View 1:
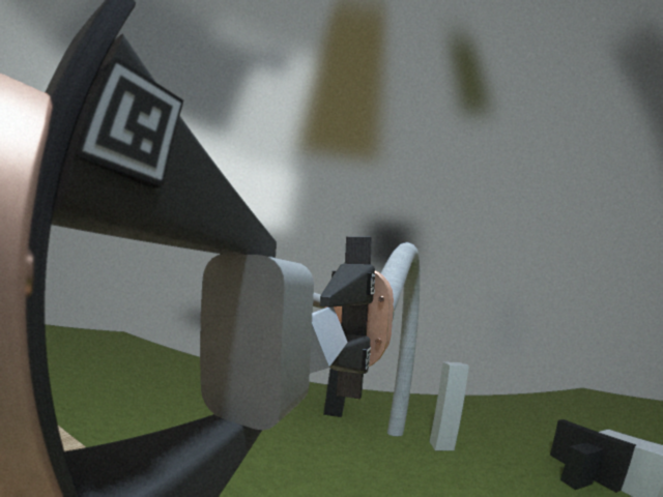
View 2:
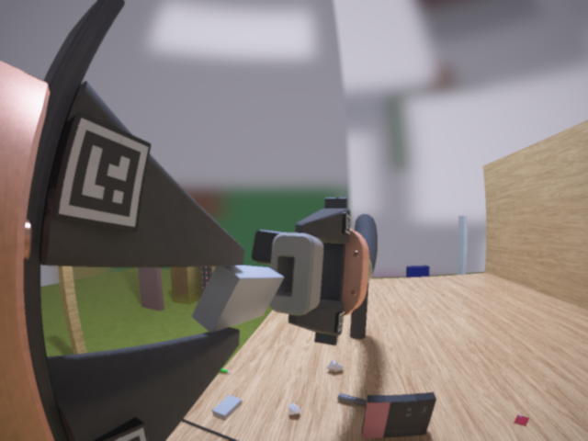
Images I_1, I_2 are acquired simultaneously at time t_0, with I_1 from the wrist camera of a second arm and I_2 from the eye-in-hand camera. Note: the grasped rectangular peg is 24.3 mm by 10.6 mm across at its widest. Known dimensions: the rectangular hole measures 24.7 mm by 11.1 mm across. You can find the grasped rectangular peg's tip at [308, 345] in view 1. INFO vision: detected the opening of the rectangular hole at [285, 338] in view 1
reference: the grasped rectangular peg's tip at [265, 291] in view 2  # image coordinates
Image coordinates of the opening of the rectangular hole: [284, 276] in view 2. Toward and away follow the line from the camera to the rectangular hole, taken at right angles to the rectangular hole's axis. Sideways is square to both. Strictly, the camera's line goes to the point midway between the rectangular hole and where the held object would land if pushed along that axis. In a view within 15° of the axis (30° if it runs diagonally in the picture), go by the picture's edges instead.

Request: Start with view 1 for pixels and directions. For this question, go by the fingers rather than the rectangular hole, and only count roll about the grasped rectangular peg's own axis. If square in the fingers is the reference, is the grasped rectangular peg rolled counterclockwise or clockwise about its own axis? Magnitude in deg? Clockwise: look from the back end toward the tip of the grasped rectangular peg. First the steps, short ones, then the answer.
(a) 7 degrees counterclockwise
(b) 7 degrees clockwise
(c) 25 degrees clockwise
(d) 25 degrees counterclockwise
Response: Across its tip, its midline runs from [298, 320] to [318, 370]
Square in the fingers, that would run from [309, 318] to [307, 371]
So it's rolled about 25° clockwise
So: c
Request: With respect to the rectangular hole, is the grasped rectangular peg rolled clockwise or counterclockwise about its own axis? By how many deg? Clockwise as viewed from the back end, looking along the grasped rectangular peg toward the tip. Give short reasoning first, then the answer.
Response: Across its tip, its midline runs from [298, 320] to [318, 370]
Matched to the rectangular hole, that would run from [309, 318] to [307, 371]
So it's rolled about 24° clockwise
So: 24 degrees clockwise
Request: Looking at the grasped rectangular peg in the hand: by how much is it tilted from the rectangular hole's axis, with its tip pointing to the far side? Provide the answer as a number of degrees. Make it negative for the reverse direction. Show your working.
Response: Tip at [308, 345]
30 mm back along its center line: [324, 333]
If it were straight, that would be at [327, 335]
The difference has a component of 1.7 px to the far side
At about 1.77 px/mm, that's 1.7 / 1.77 = 1.0 mm
Its back end leans asin(1.0 / 30) = 2° that way, so its tip points to the near side
So: -2
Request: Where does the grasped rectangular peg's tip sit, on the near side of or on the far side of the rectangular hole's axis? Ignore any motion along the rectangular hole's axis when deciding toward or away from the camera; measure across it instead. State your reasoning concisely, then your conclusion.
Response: View 1: tip at [308, 345], rectangular hole at [285, 338]
View 2: tip at [265, 291], rectangular hole at [284, 276]
Let g be the gap along the axis, d the offset away from view 1's camera, and s the offset downward in view 1
s ≈ 6.5 mm
In view 1 it looks 8.3 mm out along the axis: 0.45 g - 0.89 d + 0.06 s = 8.3
In view 2 it looks 7.3 mm across the axis (down is positive): 0.66 d + 0.75 s = 7.3
Solving: g = 24.8 mm, d = 3.7 mm
So: Far side
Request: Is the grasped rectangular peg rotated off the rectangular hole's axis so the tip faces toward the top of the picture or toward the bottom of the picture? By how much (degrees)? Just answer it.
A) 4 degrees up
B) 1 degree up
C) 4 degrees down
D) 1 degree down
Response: C
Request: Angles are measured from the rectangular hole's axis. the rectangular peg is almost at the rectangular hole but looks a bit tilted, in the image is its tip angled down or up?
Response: its tip is angled down.
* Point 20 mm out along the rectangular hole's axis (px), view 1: [305, 331]
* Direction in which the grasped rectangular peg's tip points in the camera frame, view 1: [-0.21, -0.09, -0.97]
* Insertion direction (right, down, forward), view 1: [-0.27, -0.13, -0.95]
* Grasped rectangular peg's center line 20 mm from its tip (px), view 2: [248, 294]
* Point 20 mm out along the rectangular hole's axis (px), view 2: [270, 277]
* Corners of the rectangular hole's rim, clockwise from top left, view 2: [277, 255], [294, 256], [291, 297], [274, 294]
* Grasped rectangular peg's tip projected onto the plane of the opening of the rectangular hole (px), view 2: [283, 288]
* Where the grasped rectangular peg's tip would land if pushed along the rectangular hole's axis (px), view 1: [284, 358]
